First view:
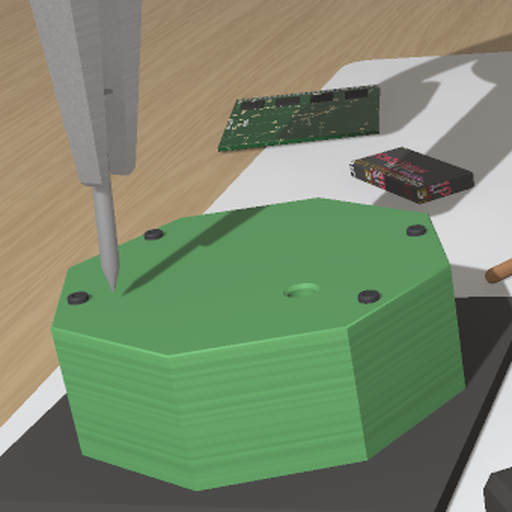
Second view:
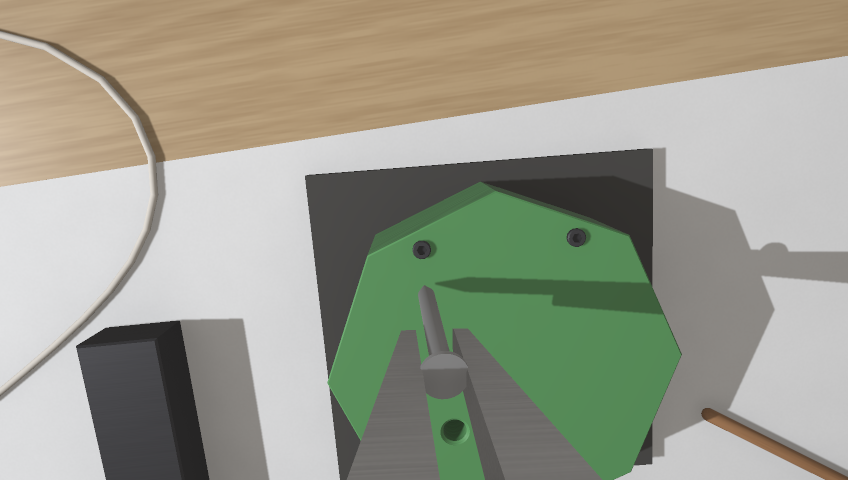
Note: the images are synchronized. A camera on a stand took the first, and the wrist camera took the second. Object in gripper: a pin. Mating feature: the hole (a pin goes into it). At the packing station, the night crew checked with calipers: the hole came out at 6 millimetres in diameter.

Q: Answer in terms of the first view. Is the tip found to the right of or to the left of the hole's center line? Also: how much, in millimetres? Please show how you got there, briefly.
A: Tip at (113, 291), hole at (301, 290)
Gap along the axis ≈ 2.2 mm
Pushed straight in, it lands at (115, 300)
Its miss has a component of 184.0 px to the left
Scale that way ≈ 4.93 px/mm
Offset = 184.0 / 4.93 = 37.3 mm
Answer: 37.3 mm left
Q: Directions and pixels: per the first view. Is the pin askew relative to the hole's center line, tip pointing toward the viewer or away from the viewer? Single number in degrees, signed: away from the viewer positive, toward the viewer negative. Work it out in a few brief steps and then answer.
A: Tip at (113, 291)
20 mm back along its center line: (103, 199)
If it were straight, that would be at (92, 201)
The difference has a component of 0.0 px away from the viewer
At about 1.45 px/mm, that's 0.0 / 1.45 = 0.0 mm
Its tail end leans asin(0.0 / 20) = 0° that way
Answer: 0
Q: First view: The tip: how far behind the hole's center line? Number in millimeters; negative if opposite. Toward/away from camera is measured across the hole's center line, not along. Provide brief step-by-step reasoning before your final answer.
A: The first view: tip at (113, 291), hole at (301, 290)
The second view: tip at (424, 286), hole at (455, 431)
Let g be the gap along the axis, d the offset away from the first view's camera, and s the offset to the right in the first view
s ≈ -37.3 mm
In the first view it looks 6.1 mm out along the axis: 0.93 g + 0.37 d + 0.03 s = 6.1
In the second view it looks -2.2 mm across the axis (right is positive): 0.92 d + 0.39 s = -2.2
Solving: g = 2.4 mm, d = 13.4 mm
Answer: 13.4
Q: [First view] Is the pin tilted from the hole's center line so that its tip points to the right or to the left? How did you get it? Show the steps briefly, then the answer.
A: Tip at (113, 291)
20 mm back along its center line: (103, 199)
If it were straight, that would be at (92, 201)
The difference has a component of 10.6 px to the right
At about 5.13 px/mm, that's 10.6 / 5.13 = 2.1 mm
Its tail end leans asin(2.1 / 20) = 6° that way, so its tip points to the left
Answer: left
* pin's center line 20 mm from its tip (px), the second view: (432, 320)
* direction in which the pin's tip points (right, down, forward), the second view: [-0.08, -0.27, 0.96]
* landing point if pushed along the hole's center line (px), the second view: (424, 283)
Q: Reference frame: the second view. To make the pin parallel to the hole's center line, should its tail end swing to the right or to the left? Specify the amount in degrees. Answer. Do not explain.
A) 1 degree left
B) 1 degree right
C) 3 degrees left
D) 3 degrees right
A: C
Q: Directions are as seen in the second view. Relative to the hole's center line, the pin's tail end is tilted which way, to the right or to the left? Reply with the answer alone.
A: right
